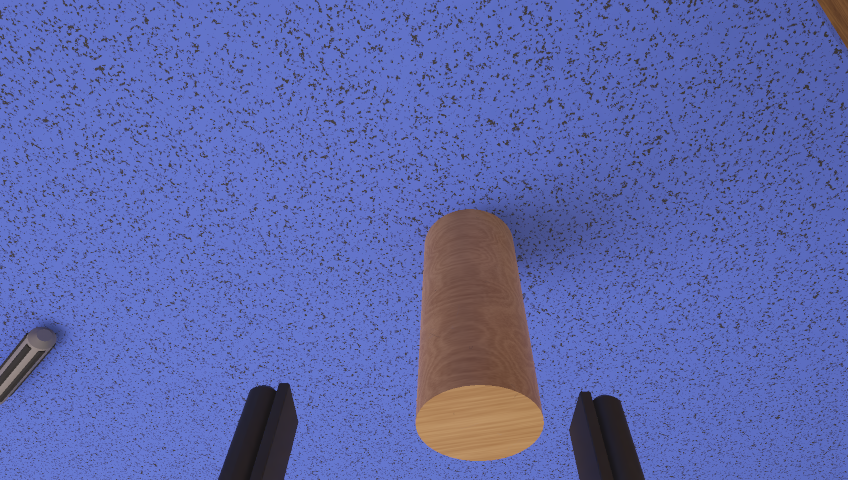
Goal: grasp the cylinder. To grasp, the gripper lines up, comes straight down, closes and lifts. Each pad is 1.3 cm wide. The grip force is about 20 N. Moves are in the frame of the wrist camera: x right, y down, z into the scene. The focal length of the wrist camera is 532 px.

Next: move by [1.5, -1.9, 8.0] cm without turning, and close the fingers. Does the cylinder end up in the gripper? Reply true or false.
false

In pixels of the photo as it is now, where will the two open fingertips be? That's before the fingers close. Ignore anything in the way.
[391, 282] and [553, 286]
